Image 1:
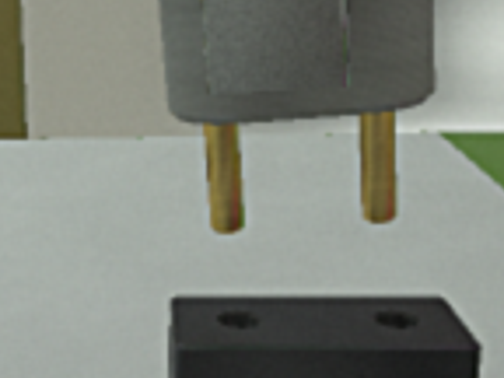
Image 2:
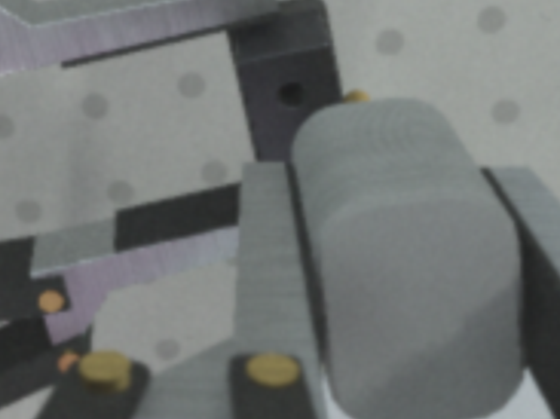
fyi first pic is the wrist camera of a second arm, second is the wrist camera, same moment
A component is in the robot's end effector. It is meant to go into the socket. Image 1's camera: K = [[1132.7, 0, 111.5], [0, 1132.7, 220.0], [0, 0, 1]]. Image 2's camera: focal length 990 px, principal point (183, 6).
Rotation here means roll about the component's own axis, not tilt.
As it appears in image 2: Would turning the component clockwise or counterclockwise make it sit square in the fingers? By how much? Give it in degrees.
clockwise, 8.5 degrees
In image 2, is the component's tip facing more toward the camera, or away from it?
away
